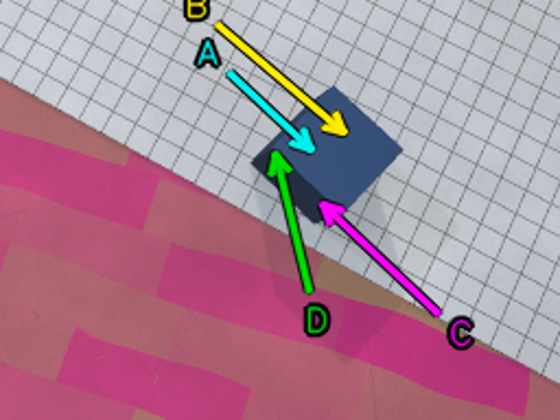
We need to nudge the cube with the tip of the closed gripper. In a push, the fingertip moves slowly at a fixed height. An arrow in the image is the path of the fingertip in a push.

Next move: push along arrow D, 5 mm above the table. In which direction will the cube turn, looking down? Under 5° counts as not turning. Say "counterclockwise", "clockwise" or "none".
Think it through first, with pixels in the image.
The push goes from [309, 290] to [275, 154].
In the image, it goes mostly up.
The center of mass is at [323, 156]. Projected to the push's height, it's at [314, 161].
The push's line passes left of the center of mass.
Pushing up, left of the center of mass, turns it clockwise.
Answer: clockwise
